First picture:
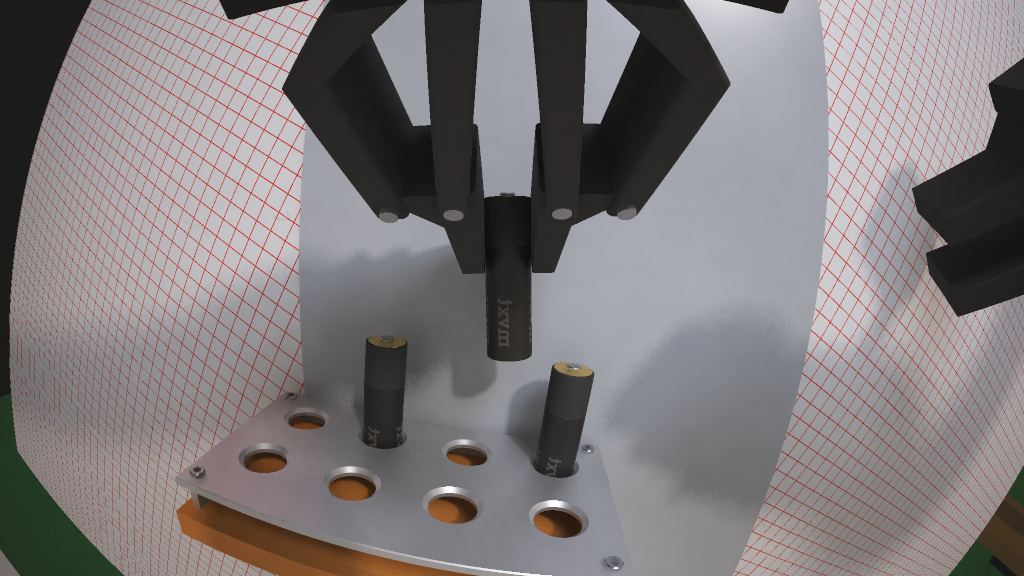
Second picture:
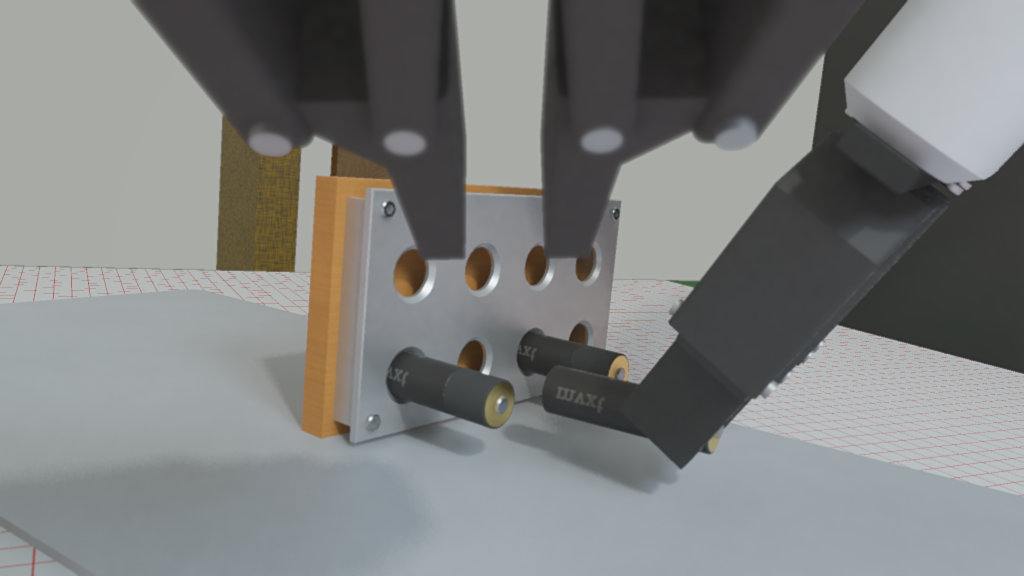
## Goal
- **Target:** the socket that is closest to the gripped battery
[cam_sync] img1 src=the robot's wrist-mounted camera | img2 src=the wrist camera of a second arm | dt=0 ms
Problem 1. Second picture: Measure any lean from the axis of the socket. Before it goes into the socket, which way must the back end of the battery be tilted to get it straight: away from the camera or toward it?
The back end must be tilted 8° toward the camera.
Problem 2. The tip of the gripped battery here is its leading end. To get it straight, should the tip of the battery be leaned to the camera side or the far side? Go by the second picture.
Lean it 8° to the far side.
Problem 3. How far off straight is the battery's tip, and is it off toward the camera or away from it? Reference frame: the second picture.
8°, toward the camera
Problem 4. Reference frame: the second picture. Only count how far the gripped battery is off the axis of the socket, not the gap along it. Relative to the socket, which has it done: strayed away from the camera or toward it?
toward
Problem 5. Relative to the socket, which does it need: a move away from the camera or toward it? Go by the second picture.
away
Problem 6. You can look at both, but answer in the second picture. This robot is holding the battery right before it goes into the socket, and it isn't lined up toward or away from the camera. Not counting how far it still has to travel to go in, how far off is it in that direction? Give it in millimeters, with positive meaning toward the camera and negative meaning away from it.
+10.1 mm
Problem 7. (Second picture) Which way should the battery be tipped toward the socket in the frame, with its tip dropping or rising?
rising
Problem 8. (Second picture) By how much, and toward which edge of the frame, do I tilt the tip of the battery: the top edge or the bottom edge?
2° toward the top edge
